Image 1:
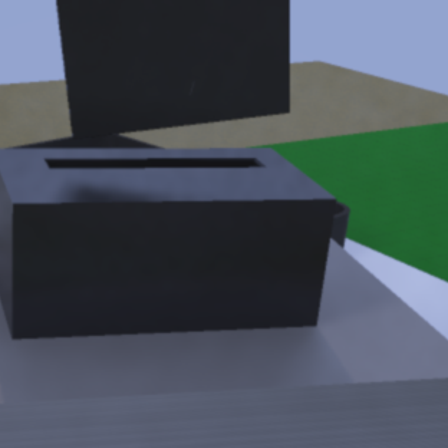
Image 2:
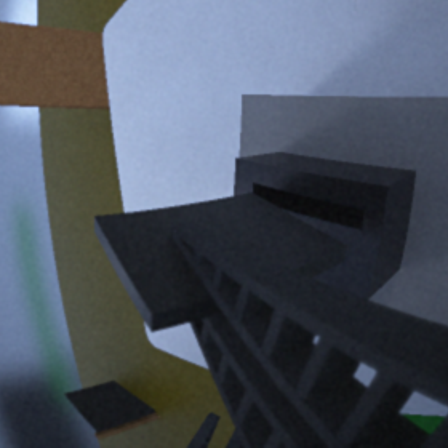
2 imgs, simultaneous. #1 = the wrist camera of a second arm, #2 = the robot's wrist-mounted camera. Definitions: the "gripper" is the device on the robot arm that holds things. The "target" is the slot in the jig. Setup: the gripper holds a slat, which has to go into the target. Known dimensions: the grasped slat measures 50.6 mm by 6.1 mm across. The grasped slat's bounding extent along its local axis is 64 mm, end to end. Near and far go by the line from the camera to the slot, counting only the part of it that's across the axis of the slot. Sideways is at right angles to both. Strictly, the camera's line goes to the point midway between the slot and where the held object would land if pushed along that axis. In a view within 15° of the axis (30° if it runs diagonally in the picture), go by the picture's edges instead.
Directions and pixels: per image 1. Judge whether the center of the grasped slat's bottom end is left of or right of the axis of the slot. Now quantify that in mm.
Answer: right, 4.8 mm
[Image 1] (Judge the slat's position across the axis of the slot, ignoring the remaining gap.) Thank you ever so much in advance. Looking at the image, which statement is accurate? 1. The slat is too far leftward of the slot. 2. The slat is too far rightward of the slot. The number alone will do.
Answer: 2
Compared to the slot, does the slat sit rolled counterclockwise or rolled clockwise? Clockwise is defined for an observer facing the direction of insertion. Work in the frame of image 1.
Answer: clockwise
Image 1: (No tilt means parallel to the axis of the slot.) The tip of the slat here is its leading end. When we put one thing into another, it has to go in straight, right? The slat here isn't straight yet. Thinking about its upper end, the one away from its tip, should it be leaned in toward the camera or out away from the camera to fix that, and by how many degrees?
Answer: Out away from the camera, 5 degrees.
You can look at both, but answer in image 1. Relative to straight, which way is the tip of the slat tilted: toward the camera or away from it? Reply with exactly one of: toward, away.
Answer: away
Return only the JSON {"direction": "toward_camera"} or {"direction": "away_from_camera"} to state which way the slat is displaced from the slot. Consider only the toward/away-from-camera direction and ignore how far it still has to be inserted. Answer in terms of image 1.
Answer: {"direction": "toward_camera"}
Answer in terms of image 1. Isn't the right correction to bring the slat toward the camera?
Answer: No
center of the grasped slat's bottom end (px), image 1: (180, 122)
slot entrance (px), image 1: (156, 163)
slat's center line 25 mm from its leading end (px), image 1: (173, 10)
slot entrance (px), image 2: (302, 205)
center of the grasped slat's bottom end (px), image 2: (293, 223)
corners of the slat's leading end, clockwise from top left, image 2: (252, 192), (348, 245), (344, 261), (250, 205)
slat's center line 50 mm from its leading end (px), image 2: (162, 257)
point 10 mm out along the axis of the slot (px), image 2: (286, 211)
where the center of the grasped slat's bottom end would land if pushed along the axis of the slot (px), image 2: (309, 216)
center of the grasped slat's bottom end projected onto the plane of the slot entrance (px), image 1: (176, 167)
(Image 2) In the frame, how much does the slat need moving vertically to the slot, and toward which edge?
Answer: 5.1 mm, toward the top edge
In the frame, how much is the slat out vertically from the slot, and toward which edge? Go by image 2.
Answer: 5.1 mm, toward the bottom edge
